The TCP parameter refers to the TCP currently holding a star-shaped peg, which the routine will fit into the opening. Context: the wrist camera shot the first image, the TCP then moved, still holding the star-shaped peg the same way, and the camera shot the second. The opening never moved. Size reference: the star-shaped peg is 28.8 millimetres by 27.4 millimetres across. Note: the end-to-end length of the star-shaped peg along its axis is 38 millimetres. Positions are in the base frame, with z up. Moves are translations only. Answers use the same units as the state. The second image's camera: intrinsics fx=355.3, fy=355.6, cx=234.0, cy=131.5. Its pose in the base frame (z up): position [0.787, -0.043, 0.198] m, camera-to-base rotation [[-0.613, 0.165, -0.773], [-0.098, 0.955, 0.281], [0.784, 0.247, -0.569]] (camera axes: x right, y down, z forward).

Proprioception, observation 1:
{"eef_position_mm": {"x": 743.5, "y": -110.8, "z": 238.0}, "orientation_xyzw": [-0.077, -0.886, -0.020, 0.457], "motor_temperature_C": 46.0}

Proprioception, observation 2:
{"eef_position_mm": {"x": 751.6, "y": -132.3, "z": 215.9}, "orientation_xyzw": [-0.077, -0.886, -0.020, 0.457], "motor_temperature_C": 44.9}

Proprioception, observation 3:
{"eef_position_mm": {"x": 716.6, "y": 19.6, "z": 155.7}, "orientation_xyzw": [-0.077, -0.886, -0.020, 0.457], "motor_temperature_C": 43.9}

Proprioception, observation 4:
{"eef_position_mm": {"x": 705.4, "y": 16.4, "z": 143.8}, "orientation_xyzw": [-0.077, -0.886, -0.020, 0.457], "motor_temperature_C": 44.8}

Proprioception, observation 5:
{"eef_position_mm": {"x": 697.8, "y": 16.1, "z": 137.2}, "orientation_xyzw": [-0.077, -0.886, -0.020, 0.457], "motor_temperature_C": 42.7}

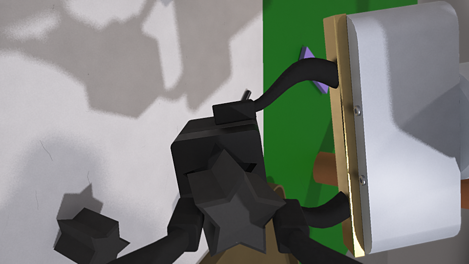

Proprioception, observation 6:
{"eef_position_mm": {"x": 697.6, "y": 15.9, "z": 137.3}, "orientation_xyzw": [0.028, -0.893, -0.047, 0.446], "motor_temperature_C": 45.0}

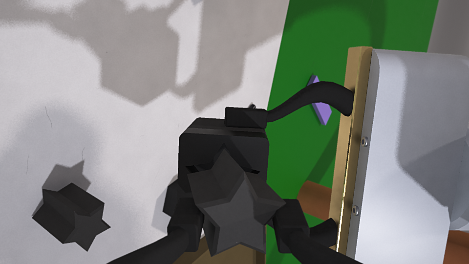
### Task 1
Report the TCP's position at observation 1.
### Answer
{"x": 743.5, "y": -110.8, "z": 238.0}
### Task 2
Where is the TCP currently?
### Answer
{"x": 697.6, "y": 15.9, "z": 137.3}
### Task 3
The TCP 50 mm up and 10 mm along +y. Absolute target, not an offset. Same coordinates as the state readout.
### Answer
{"x": 697.6, "y": 25.9, "z": 187.3}
